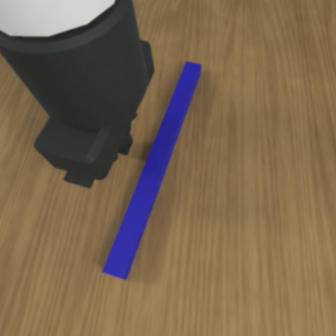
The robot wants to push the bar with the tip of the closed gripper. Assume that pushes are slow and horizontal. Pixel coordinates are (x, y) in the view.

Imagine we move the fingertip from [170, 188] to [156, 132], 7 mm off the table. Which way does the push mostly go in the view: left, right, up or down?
up

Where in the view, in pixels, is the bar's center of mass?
[160, 153]

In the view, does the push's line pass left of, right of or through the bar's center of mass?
Through it

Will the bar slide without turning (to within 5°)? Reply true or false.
true
